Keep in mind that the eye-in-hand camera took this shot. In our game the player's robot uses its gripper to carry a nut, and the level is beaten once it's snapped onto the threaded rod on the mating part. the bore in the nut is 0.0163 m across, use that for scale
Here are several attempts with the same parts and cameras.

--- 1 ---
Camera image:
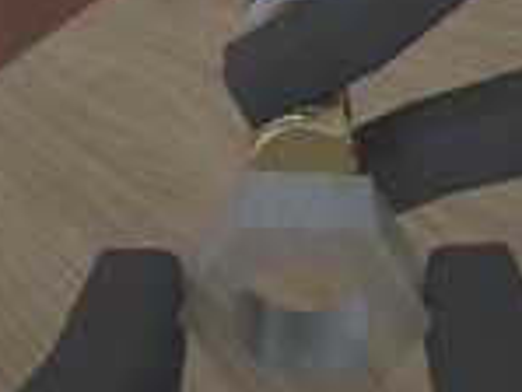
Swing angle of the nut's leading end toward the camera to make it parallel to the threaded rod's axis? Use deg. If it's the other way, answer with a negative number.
0
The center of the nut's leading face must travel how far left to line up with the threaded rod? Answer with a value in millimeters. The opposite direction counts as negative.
0
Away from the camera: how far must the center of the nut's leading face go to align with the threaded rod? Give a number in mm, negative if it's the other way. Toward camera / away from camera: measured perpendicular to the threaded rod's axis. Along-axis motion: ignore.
0
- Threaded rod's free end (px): (302, 170)
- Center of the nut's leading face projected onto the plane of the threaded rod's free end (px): (302, 170)

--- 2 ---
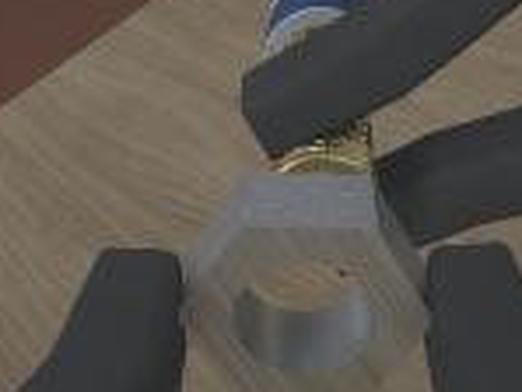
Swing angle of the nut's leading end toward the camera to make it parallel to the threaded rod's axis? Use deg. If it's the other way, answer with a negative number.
-1
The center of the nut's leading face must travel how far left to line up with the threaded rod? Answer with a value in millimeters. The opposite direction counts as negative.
-2
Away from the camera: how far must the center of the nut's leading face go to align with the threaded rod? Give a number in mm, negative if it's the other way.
2
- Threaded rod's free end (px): (321, 202)
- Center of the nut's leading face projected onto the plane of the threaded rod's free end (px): (305, 193)

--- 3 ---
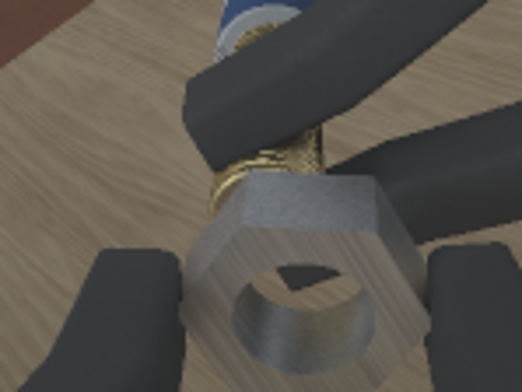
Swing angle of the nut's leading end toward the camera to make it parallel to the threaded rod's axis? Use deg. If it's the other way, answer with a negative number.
-1
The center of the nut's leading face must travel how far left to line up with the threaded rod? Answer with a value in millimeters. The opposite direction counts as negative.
5
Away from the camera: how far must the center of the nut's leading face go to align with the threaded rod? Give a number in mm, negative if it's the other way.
0
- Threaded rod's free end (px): (267, 218)
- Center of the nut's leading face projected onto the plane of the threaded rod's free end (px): (306, 216)

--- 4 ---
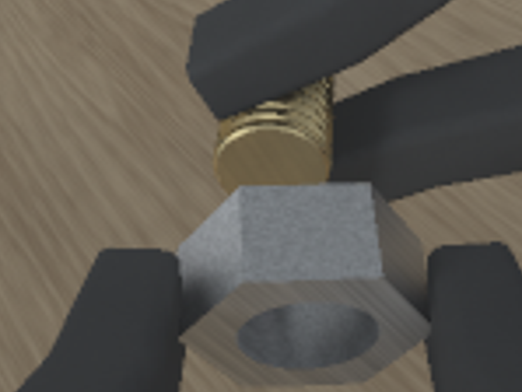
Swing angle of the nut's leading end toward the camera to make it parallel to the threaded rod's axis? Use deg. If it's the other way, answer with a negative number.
-11
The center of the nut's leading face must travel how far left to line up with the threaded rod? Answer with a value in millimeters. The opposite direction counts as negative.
4
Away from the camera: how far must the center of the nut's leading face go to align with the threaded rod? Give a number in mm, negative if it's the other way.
0
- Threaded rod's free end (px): (271, 170)
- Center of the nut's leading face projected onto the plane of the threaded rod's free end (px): (305, 171)

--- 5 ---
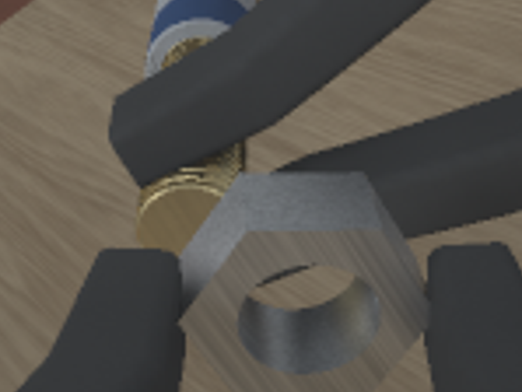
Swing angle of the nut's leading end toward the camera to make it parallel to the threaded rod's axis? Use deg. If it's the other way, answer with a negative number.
-1
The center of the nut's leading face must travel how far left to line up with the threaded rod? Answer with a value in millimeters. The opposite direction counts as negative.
14
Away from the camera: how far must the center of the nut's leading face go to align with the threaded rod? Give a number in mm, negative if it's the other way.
6
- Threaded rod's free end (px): (191, 231)
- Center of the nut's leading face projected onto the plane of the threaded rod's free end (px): (290, 195)

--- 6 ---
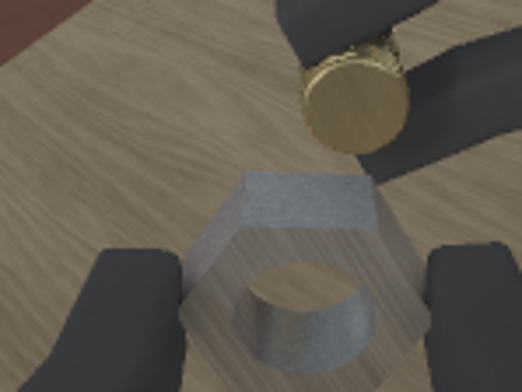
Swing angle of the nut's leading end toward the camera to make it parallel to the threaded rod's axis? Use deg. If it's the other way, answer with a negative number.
0
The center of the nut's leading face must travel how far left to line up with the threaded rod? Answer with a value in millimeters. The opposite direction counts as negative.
-8
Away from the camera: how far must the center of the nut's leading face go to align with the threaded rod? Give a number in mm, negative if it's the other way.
-9
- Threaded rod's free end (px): (356, 108)
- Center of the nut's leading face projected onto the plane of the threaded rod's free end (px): (302, 164)

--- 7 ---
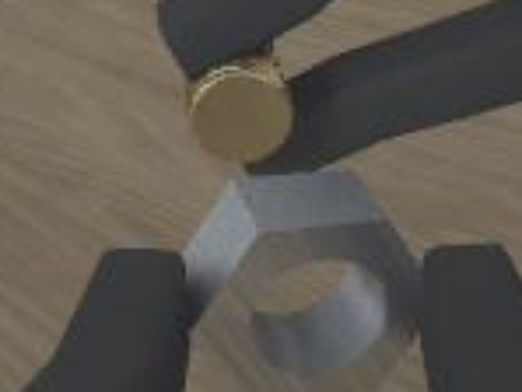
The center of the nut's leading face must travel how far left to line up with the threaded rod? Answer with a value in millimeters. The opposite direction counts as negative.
2
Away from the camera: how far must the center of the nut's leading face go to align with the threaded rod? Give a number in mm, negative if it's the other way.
-6
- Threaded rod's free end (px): (241, 119)
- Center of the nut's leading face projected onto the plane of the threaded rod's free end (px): (262, 152)

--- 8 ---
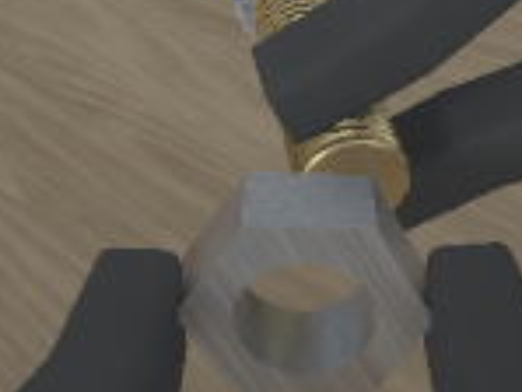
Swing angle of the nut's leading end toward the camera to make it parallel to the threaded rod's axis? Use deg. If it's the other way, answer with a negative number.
9
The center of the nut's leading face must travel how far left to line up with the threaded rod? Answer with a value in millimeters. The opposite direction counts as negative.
-9
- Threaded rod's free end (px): (355, 187)
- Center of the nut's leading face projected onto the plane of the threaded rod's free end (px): (288, 196)
